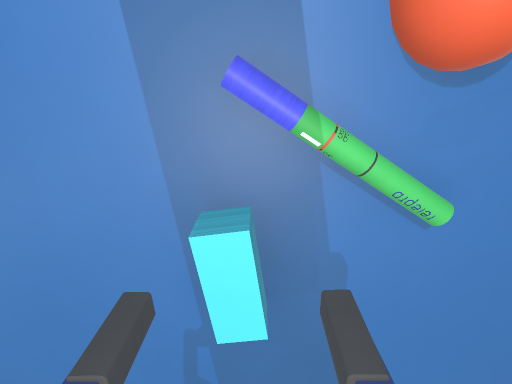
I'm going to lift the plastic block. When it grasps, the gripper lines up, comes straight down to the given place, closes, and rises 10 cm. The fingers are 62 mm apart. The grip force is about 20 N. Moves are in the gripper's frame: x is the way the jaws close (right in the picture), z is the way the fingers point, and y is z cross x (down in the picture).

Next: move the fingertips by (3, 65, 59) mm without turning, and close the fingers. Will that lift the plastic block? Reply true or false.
true
